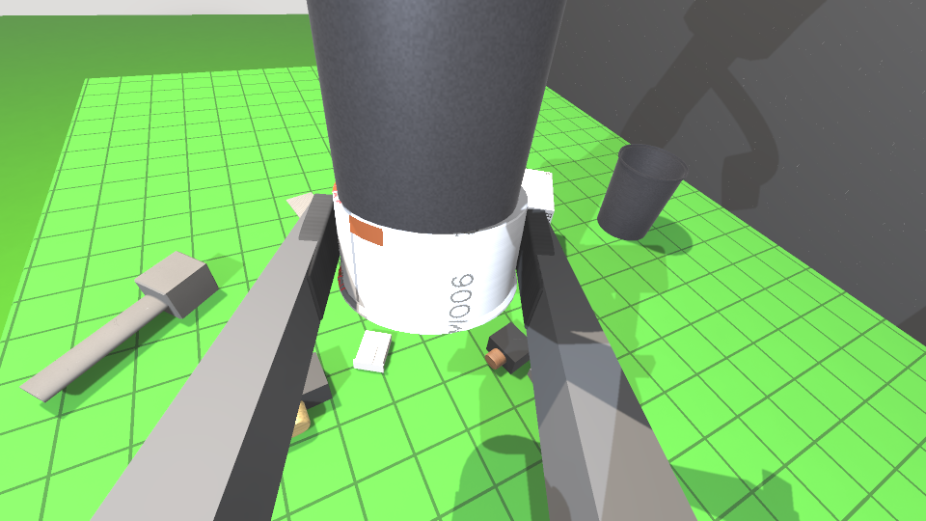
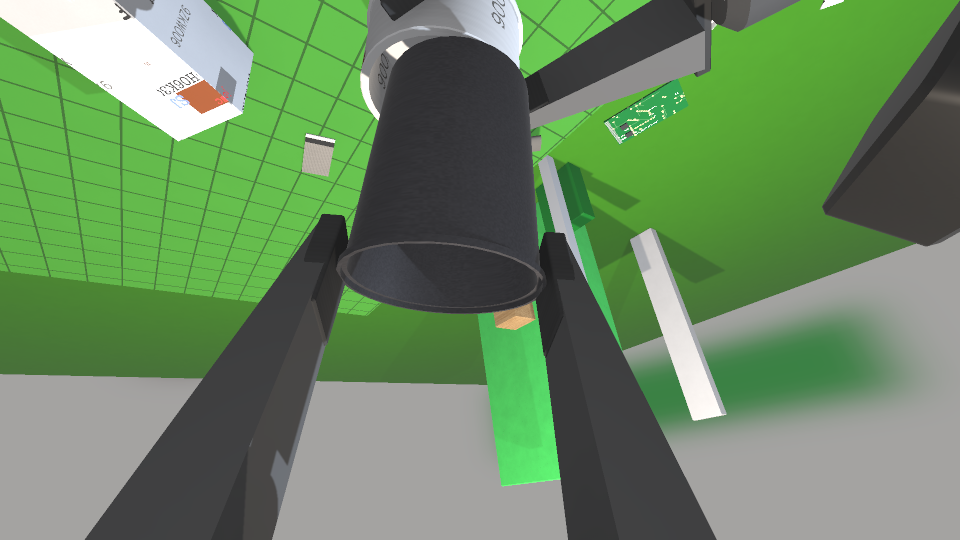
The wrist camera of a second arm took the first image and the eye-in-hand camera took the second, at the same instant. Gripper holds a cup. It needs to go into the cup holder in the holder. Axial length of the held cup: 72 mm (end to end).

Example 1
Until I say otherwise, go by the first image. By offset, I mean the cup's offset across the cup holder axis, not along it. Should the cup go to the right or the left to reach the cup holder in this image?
The right
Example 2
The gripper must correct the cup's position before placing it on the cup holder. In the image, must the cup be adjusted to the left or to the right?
To the right
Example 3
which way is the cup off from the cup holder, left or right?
left
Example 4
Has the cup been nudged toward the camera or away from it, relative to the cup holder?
Toward it
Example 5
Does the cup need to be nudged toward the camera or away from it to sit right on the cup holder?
Away from it
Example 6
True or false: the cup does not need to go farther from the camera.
False
